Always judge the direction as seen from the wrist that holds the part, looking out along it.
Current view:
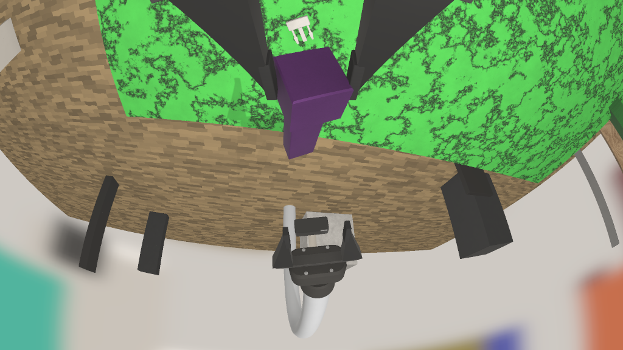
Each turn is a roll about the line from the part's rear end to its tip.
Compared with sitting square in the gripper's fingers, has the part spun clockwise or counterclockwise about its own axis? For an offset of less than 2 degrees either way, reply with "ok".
Counterclockwise
